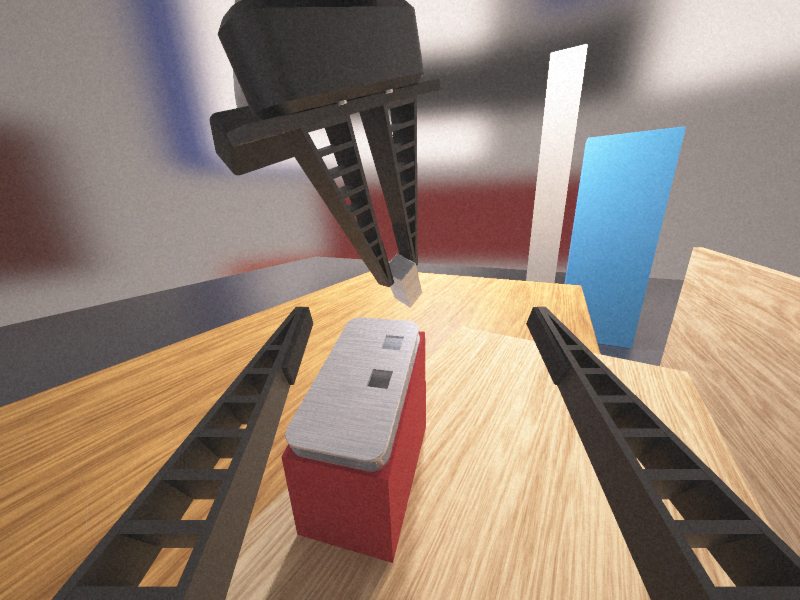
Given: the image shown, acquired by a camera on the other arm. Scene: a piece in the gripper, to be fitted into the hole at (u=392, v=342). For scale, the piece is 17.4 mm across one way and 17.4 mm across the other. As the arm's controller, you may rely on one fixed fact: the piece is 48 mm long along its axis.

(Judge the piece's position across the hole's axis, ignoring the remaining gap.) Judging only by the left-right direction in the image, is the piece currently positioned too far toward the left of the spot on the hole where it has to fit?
No

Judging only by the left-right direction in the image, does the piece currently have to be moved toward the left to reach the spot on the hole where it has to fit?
Yes

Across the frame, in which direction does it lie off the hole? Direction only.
right

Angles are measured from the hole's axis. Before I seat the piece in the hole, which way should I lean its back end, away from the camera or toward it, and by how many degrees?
Away from the camera, by 27 degrees.

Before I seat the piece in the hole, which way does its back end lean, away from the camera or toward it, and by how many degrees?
Toward the camera, by 27 degrees.

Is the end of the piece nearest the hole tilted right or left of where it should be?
right

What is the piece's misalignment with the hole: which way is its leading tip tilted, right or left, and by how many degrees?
Right, 7 degrees

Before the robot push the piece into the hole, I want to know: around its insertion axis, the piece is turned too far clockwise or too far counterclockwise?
Too far clockwise

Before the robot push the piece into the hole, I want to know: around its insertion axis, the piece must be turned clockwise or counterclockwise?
Counterclockwise

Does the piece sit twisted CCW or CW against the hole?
It sits twisted 28° CW.

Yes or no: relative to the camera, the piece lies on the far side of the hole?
No

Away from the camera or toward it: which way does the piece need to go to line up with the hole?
away

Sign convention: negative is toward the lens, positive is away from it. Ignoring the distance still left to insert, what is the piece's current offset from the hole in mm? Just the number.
-12
